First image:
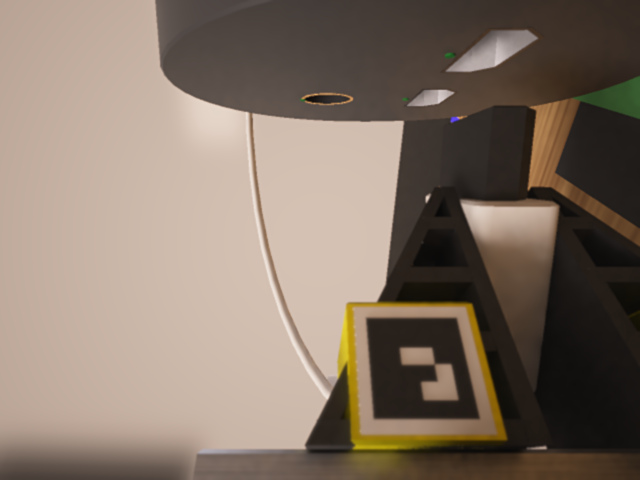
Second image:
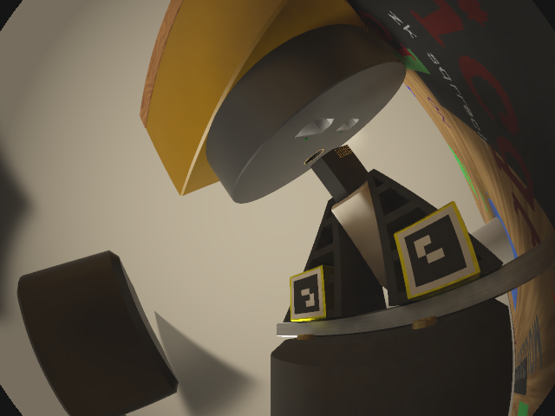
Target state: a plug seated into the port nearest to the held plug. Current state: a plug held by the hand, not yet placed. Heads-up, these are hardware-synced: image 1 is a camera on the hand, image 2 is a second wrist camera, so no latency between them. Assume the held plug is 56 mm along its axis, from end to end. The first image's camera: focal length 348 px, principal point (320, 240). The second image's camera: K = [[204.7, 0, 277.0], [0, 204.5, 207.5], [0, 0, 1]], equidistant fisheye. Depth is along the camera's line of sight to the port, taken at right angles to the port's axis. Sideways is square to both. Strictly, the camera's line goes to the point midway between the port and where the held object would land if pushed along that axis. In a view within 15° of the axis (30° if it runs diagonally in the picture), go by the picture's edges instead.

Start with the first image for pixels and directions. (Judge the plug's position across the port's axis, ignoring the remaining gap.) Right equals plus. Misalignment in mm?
1 mm

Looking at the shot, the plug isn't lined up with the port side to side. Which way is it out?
Right

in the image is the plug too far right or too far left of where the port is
too far right

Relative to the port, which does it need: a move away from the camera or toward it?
away

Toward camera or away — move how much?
4 mm away from the camera.
